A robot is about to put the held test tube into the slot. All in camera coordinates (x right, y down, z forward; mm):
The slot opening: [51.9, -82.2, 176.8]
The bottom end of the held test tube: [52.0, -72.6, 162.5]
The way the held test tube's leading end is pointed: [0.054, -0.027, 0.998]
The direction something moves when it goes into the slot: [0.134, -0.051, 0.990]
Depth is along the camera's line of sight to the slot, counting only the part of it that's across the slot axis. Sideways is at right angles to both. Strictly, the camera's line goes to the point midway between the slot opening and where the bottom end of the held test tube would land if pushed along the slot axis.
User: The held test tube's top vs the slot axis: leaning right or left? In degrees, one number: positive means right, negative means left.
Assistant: 4
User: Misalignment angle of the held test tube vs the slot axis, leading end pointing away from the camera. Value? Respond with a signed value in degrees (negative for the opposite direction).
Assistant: -3
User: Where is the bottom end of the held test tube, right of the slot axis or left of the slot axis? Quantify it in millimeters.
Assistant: 5.3 mm right
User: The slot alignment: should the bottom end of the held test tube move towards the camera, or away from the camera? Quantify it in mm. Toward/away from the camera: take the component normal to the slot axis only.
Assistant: 7.4 mm away
